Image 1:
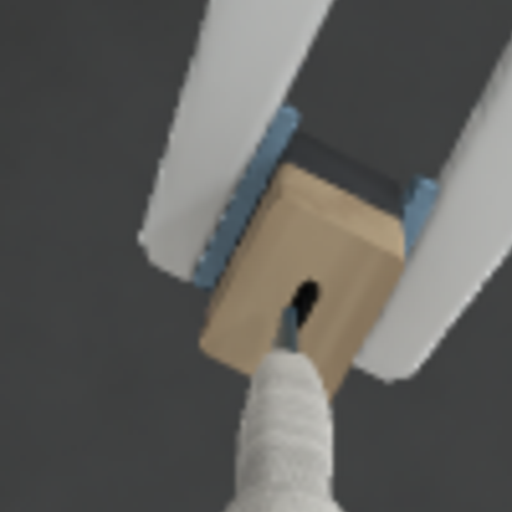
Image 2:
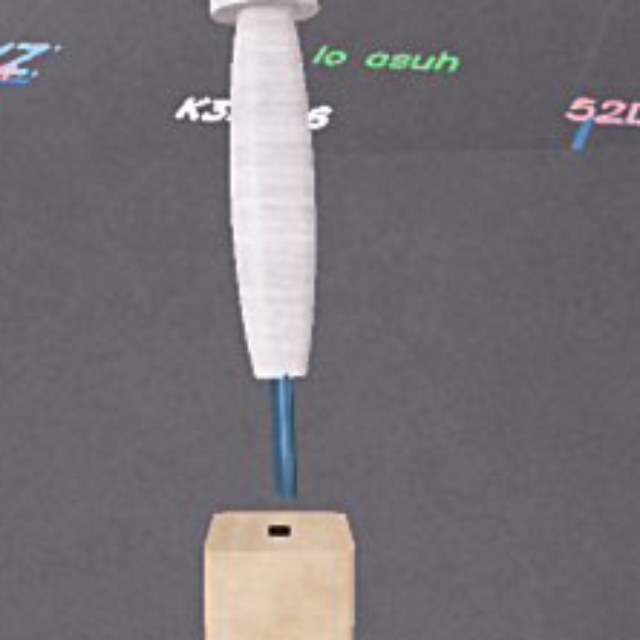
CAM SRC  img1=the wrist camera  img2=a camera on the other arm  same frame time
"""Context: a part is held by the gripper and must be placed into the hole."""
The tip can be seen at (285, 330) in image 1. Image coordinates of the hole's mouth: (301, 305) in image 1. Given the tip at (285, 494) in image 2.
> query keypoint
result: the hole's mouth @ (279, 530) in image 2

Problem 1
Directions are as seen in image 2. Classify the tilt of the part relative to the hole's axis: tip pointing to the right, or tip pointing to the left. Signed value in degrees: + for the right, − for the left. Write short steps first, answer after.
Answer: Tip at (285, 494)
30 mm back along its center line: (267, 83)
If it were straight, that would be at (286, 82)
The difference has a component of 18.6 px to the left
At about 14.01 px/mm, that's 18.6 / 14.01 = 1.3 mm
Its back end leans asin(1.3 / 30) = 2° that way, so its tip points to the right
Answer: +2

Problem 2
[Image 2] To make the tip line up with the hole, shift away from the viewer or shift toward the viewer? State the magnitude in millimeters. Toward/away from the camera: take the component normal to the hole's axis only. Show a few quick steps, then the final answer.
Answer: Image 2: tip at (285, 494), hole at (279, 530)
Image 1: tip at (285, 330), hole at (301, 305)
Let g be the gap along the axis, d the offset away from image 2's camera, and s the offset to the right in image 2
s ≈ 0.5 mm
In image 2 it looks 2.8 mm out along the axis: 0.98 g + 0.22 d = 2.8
In image 1 it looks 1.9 mm out along the axis: 0.31 g + 0.88 d - 0.35 s = 1.9
Solving: g = 2.5 mm, d = 1.5 mm
Answer: Toward, 1.5 mm

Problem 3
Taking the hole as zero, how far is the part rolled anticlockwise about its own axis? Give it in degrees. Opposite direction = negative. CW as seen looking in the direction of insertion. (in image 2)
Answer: +14
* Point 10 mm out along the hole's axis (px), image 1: (296, 350)
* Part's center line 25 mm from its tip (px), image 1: (284, 470)
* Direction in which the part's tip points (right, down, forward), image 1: [-0.01, -0.41, 0.91]
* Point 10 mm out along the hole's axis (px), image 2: (279, 401)
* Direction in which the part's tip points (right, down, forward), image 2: [0.04, 0.97, 0.23]
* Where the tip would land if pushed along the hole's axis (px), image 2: (285, 526)
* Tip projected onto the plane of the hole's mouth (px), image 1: (287, 318)

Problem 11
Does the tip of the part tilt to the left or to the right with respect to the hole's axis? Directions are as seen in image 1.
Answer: Left
